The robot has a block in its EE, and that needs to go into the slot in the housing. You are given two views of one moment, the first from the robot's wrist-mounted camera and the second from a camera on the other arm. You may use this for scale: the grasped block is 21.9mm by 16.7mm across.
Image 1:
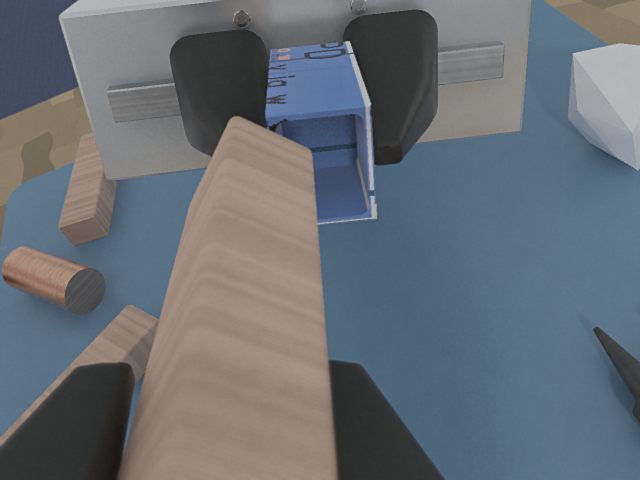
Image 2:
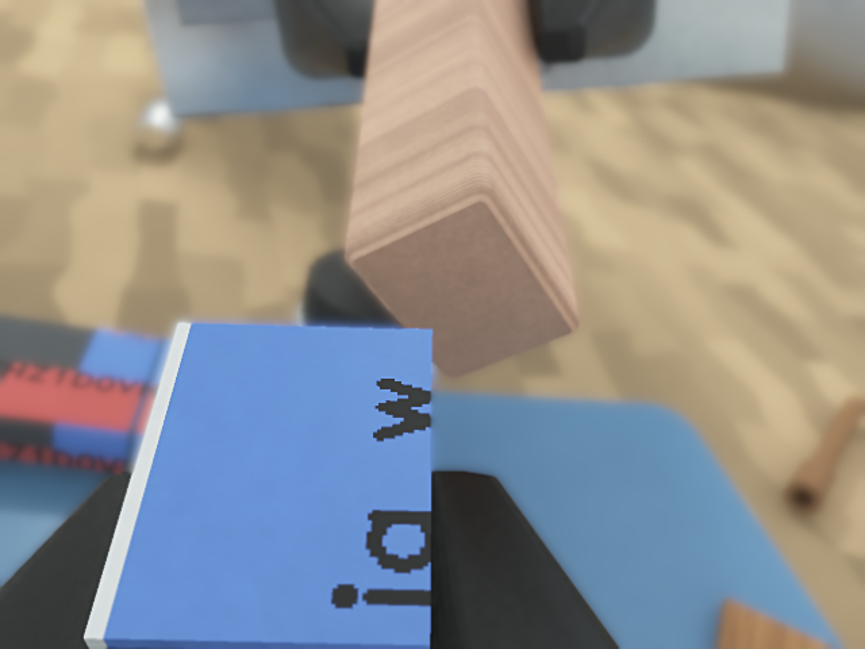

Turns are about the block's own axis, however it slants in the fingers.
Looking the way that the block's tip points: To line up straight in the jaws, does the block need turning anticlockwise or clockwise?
Anticlockwise
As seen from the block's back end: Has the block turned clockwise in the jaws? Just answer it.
Yes
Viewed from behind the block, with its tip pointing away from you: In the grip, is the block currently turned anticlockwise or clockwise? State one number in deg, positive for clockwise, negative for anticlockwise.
26.0
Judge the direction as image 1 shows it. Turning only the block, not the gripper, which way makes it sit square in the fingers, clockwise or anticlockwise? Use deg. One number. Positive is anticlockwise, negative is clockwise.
26.0
